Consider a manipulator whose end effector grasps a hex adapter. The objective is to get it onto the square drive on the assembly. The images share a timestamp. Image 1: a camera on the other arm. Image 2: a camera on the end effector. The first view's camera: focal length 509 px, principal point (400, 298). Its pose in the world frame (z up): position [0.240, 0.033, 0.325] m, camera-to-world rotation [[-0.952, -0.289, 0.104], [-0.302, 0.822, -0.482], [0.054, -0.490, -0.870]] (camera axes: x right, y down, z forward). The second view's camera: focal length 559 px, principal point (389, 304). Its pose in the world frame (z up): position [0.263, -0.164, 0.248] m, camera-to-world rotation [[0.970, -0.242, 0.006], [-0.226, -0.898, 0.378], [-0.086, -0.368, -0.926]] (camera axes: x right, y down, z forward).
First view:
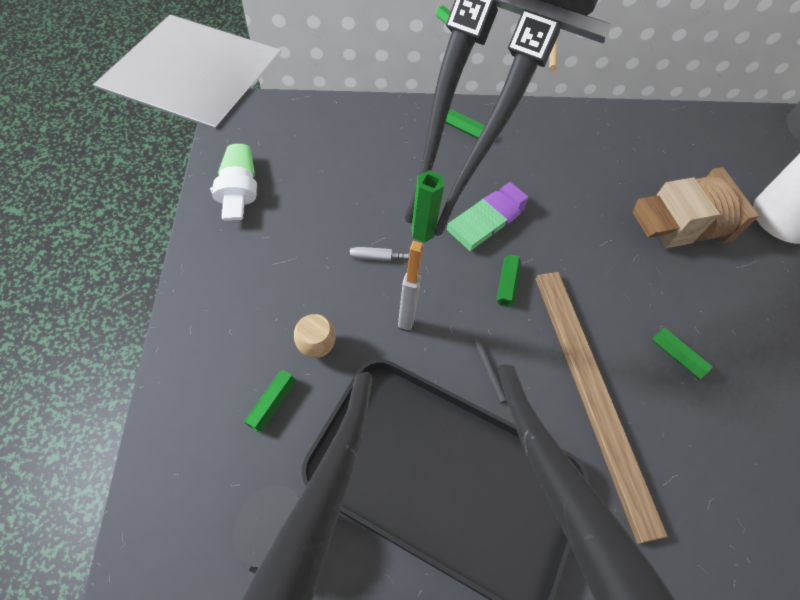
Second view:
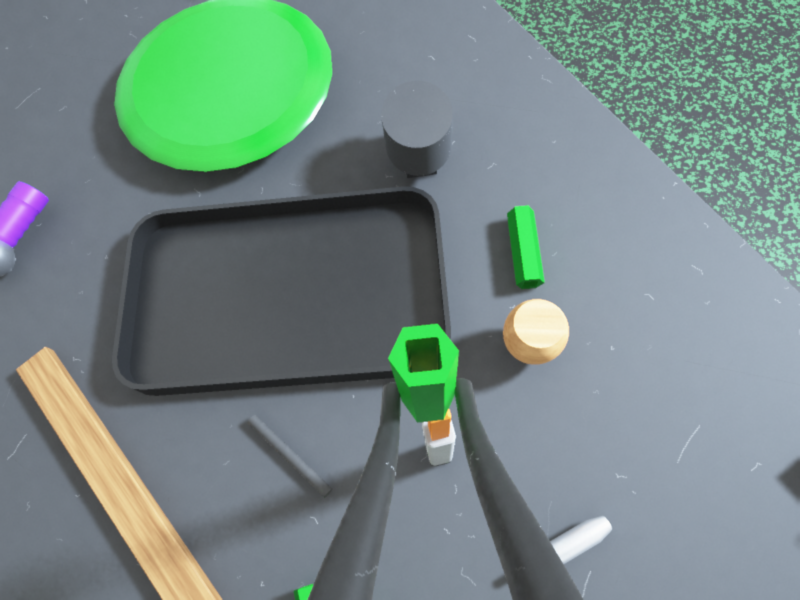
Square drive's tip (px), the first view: (417, 245)
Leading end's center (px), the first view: (422, 232)
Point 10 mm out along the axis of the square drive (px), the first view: (418, 234)
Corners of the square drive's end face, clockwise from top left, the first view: (413, 240), (422, 243), (420, 250), (411, 247)
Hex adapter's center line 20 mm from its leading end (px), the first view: (426, 209)
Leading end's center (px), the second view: (428, 398)
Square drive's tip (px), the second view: (437, 409)
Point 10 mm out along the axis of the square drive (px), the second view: (437, 402)
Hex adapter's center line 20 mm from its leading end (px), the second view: (426, 380)
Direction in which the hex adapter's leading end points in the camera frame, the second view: [0.09, 0.37, 0.93]
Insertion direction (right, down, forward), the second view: [0.09, 0.37, 0.93]
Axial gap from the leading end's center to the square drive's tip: 14 mm
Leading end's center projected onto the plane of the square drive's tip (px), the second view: (429, 409)
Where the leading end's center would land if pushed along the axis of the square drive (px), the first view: (420, 247)
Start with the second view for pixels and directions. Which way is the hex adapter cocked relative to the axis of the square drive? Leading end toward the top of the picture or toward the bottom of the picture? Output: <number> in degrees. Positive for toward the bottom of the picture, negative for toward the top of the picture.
0
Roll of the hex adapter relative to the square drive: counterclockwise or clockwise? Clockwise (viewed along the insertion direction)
Clockwise
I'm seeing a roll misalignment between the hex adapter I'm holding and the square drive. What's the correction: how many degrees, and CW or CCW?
8° CCW
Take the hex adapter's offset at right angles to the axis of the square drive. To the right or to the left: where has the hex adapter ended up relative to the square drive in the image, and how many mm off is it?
To the left, 2 mm
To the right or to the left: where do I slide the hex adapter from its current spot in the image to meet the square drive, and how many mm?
To the right, 2 mm
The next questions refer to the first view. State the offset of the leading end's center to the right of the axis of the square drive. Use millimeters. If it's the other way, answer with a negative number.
2
